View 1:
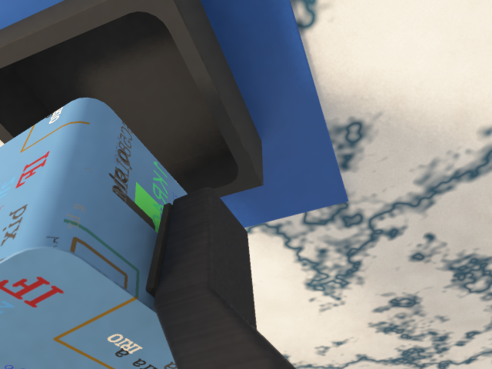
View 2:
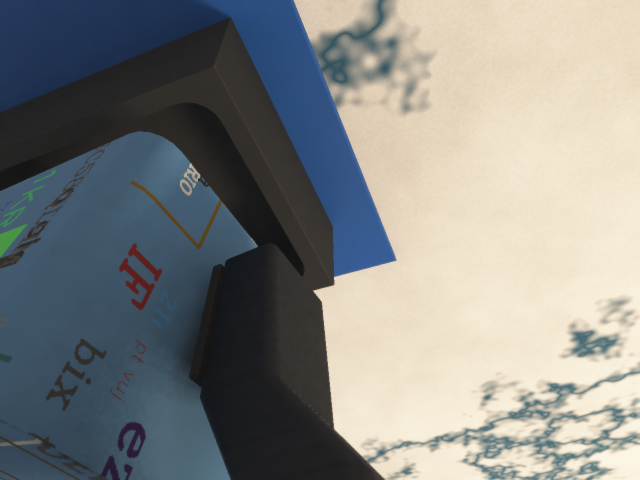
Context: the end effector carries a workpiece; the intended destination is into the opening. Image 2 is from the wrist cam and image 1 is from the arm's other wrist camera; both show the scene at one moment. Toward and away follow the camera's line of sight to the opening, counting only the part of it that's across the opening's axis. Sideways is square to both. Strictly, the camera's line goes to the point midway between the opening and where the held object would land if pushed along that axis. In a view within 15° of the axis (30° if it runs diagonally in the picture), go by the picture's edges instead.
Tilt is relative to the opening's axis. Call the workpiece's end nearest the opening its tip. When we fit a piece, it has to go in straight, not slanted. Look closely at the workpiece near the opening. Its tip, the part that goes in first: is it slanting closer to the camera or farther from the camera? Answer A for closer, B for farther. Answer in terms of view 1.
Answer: B
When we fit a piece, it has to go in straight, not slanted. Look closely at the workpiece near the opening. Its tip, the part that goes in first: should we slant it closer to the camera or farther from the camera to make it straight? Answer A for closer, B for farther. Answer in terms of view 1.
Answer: A
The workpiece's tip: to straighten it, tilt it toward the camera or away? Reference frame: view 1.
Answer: Toward, by 8°.
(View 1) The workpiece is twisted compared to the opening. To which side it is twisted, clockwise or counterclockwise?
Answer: Counterclockwise
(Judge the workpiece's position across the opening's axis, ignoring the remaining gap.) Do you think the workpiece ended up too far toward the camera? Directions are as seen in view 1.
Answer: No
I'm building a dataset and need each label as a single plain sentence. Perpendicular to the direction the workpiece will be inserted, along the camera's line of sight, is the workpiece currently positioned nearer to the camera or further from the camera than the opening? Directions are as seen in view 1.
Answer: It is positioned further from the camera.
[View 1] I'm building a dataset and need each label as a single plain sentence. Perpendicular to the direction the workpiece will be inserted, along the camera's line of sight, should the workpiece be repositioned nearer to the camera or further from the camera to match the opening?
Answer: It should be repositioned nearer to the camera.
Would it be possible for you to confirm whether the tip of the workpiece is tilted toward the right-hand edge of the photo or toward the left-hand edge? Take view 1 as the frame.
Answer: It is tilted toward the left-hand edge.
